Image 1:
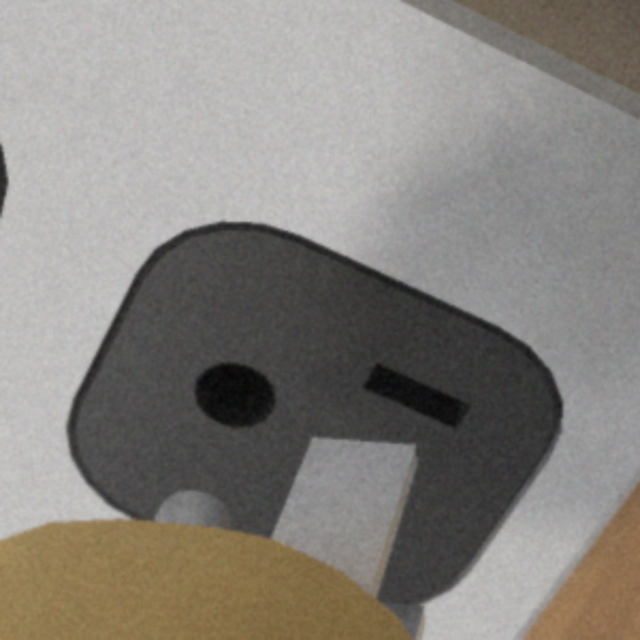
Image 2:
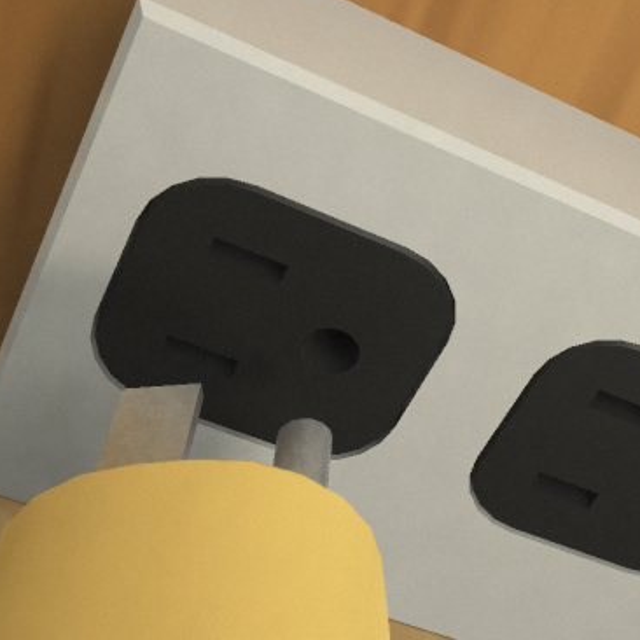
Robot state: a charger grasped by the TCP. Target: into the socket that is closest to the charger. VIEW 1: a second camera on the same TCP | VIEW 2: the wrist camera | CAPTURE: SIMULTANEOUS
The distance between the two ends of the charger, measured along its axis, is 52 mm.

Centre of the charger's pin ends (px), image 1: (291,522)
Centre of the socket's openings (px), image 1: (312,429)
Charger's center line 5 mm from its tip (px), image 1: (267,582)
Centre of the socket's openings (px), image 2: (273,329)
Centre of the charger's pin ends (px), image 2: (237,439)
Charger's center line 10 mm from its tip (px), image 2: (218,533)
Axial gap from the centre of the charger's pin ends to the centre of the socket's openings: 12 mm
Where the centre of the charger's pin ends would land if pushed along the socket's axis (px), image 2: (263,352)
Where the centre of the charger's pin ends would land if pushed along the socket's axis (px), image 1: (327,399)
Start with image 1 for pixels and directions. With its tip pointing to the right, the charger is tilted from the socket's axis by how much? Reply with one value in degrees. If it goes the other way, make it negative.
4
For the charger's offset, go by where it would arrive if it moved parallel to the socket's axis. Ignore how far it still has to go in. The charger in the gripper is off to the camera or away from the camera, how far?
To the camera, 3 mm.
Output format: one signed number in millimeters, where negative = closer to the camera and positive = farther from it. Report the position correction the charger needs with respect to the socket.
3
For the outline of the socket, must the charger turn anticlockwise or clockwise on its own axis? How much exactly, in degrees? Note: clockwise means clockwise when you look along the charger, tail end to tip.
28 deg clockwise
